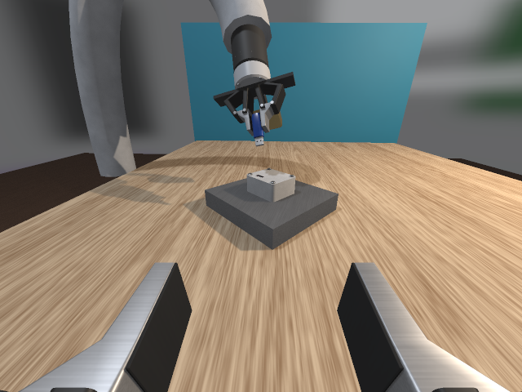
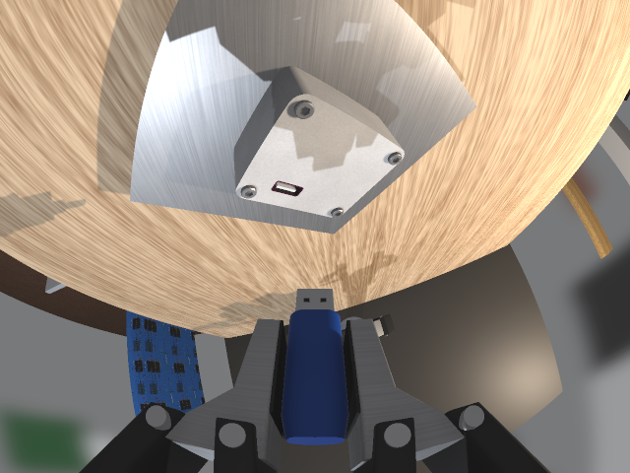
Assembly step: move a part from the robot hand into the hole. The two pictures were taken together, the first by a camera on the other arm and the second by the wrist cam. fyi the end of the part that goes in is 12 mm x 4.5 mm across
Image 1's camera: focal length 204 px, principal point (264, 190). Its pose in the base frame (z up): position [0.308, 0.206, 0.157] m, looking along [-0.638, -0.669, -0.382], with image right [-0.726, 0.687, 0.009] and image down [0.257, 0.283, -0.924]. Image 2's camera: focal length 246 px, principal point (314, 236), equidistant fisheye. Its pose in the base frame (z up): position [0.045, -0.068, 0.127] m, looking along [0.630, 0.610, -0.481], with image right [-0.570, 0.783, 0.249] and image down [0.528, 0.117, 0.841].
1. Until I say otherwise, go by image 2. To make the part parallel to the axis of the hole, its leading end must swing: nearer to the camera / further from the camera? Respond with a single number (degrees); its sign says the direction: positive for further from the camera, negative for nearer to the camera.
-32

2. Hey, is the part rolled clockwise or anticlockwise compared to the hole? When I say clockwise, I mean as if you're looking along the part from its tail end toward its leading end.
Anticlockwise

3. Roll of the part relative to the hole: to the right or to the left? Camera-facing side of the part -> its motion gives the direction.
Left

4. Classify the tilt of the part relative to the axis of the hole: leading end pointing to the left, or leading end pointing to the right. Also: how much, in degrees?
10 degrees right

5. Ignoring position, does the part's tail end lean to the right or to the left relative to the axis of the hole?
Left
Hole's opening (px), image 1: (259, 176)
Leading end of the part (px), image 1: (259, 145)
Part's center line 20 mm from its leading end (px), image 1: (258, 132)
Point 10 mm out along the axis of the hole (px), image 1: (259, 169)
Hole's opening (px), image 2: (287, 188)
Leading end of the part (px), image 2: (314, 293)
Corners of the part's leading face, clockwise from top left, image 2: (297, 288), (332, 288), (332, 297), (297, 297)
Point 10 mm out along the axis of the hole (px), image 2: (292, 206)
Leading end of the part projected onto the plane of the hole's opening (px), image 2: (287, 189)
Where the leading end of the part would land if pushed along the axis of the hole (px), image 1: (259, 176)
